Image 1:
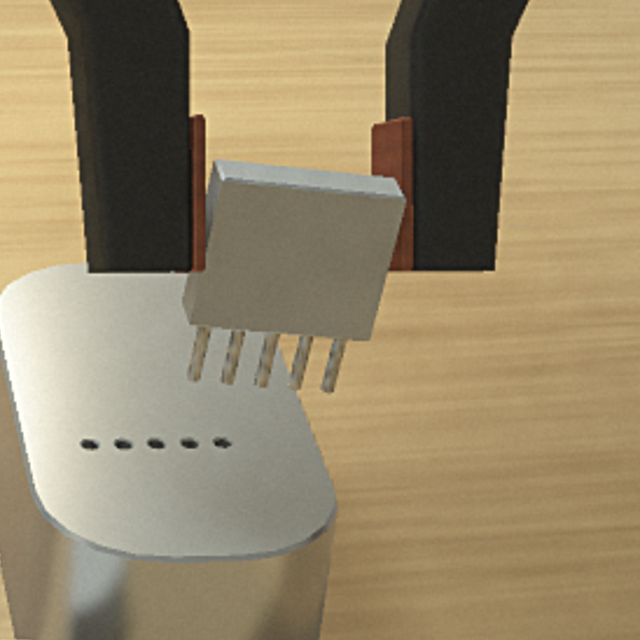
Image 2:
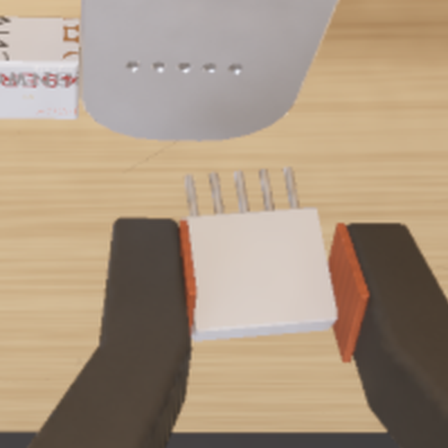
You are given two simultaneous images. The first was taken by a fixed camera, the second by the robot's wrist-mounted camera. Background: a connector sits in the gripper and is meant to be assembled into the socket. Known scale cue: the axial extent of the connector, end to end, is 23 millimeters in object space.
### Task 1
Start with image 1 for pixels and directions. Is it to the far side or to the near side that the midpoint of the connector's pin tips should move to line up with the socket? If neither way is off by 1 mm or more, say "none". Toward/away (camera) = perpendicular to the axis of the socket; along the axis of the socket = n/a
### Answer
Far side
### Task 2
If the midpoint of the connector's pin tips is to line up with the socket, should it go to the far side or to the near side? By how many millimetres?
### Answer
5.5 mm to the far side
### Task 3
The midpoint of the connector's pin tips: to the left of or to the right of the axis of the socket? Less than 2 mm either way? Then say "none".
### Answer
Right
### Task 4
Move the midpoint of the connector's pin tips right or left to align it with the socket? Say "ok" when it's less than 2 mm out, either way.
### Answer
Left
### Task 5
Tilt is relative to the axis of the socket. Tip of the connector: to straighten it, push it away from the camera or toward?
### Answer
Away
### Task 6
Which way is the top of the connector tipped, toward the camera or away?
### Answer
away
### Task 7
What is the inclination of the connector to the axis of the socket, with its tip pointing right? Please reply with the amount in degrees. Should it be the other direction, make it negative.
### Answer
-6
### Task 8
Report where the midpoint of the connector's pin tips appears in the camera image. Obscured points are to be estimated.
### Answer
(260, 384)
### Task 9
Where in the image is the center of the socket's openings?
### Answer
(156, 443)
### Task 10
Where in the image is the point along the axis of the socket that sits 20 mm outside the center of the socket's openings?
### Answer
(174, 275)
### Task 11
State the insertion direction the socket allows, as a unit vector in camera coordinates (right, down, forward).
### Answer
[-0.11, 0.87, 0.48]
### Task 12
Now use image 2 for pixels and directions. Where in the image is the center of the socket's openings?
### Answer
(184, 67)
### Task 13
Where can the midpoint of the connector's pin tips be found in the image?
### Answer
(238, 172)
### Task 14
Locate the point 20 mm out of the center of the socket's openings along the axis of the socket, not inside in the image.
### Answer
(187, 200)
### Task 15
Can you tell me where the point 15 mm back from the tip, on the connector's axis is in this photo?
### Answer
(254, 272)
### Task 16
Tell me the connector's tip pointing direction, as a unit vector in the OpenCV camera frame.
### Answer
[-0.10, -0.93, 0.35]
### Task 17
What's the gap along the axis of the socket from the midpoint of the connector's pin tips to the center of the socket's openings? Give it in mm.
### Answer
11.8 mm
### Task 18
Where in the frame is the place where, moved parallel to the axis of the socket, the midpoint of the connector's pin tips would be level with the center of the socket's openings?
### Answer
(235, 98)
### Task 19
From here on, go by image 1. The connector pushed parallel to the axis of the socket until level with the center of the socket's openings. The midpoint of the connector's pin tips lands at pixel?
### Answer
(248, 483)
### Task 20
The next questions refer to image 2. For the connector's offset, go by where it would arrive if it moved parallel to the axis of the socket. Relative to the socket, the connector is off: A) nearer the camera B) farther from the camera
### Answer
B
